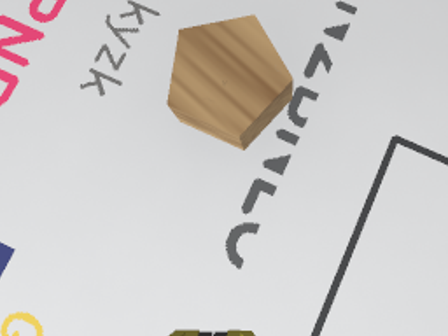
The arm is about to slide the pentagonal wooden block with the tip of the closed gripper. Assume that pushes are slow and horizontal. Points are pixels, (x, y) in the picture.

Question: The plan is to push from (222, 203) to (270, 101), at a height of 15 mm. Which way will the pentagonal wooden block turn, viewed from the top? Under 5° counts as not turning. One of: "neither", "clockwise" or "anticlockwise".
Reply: anticlockwise
